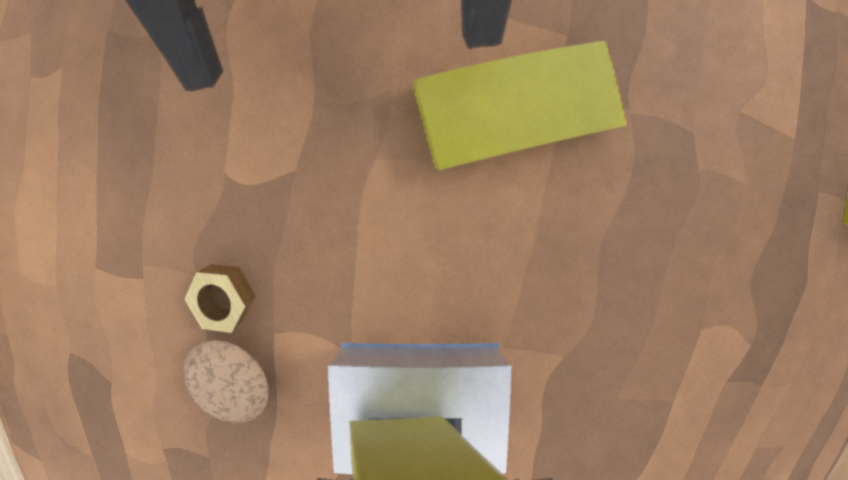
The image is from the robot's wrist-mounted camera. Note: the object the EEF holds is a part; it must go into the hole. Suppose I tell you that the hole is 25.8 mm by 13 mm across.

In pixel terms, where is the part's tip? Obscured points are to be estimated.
(396, 439)

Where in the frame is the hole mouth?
(415, 439)

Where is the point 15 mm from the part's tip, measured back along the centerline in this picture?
(405, 458)

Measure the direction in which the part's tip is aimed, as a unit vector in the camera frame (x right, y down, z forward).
[-0.21, 0.15, 0.97]

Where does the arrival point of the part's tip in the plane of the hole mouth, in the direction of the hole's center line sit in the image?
(397, 435)

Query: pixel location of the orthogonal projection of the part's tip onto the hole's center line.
(415, 443)

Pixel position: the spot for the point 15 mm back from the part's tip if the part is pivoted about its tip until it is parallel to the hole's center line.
(393, 464)

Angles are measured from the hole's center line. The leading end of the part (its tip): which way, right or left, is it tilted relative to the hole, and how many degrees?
Left, 10.9°

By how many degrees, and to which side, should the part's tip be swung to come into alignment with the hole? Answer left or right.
10.9 degrees, right

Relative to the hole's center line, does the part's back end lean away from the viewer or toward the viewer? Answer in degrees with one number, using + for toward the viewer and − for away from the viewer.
7.5

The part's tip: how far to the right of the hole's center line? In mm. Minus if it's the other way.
-5

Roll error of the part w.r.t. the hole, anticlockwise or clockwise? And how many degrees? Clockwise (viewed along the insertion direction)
0.3° anticlockwise
